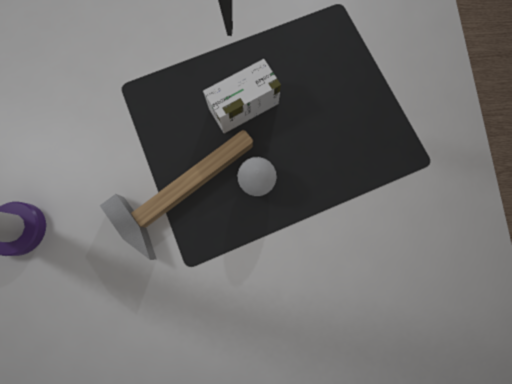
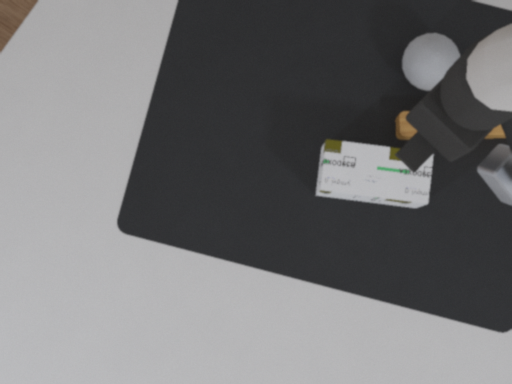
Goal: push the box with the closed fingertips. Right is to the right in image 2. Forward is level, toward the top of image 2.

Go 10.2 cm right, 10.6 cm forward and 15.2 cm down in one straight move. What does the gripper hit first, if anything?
Nothing
